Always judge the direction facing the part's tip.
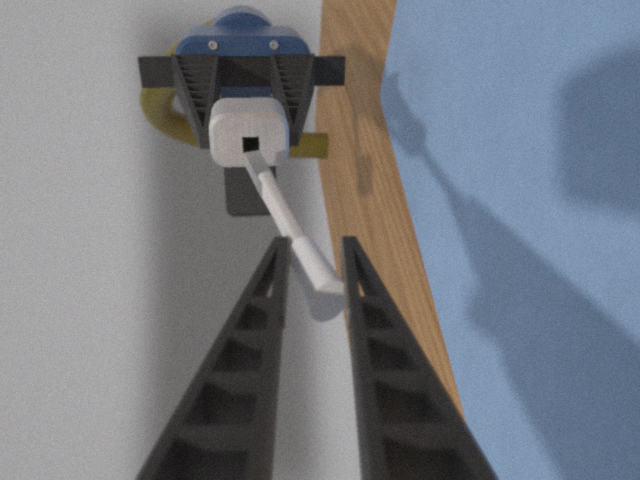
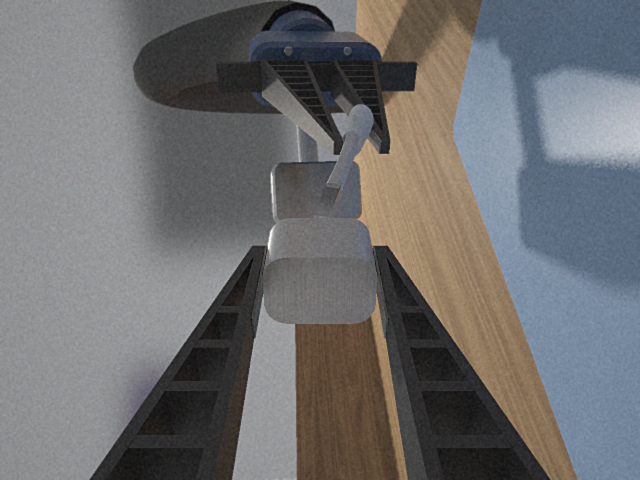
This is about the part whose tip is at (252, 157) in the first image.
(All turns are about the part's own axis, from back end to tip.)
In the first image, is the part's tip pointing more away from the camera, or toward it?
away
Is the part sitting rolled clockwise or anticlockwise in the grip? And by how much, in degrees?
3.3° anticlockwise
